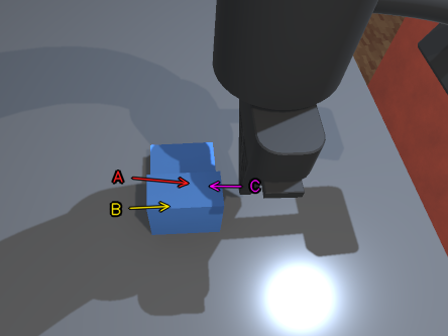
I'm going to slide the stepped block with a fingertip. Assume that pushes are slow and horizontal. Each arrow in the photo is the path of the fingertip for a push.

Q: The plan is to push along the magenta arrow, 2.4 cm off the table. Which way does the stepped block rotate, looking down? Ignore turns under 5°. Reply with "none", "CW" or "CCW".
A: none
